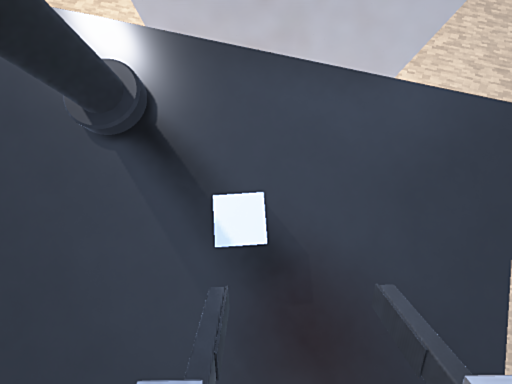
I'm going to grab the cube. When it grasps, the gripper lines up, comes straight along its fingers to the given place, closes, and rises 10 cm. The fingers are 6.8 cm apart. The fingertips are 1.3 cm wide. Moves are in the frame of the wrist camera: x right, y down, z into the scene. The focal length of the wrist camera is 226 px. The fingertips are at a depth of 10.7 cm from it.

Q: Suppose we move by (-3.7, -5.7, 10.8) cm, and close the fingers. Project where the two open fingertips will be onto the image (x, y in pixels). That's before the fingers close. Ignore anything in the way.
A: (203, 183) and (275, 183)

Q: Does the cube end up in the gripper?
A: No.
